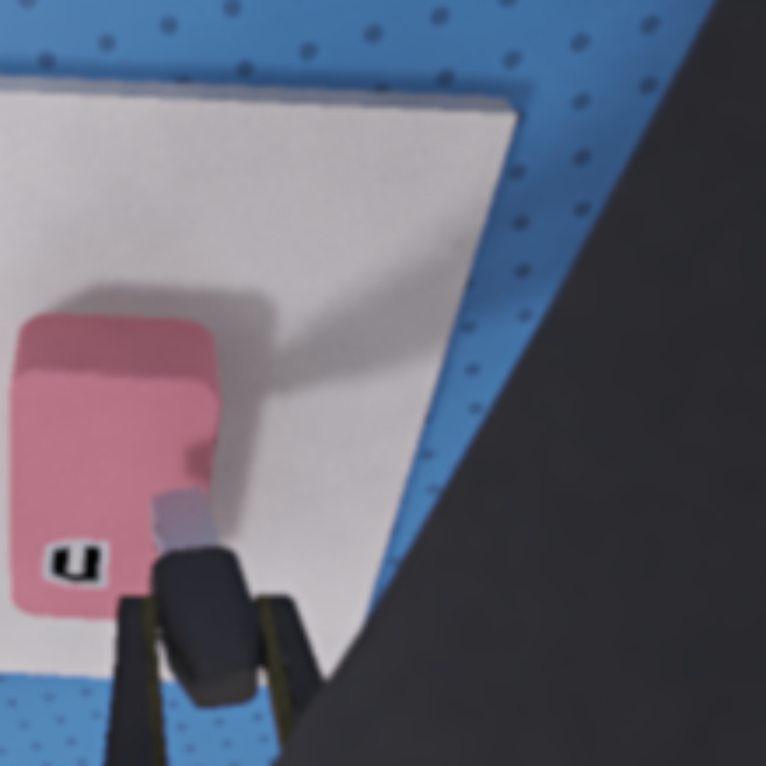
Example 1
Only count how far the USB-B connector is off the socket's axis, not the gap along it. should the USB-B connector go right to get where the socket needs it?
no

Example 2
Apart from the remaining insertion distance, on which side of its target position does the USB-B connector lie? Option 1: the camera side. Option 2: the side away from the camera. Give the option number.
1

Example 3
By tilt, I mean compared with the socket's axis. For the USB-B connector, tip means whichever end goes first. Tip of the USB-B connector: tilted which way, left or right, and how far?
9° to the left

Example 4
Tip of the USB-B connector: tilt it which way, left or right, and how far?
9° to the right
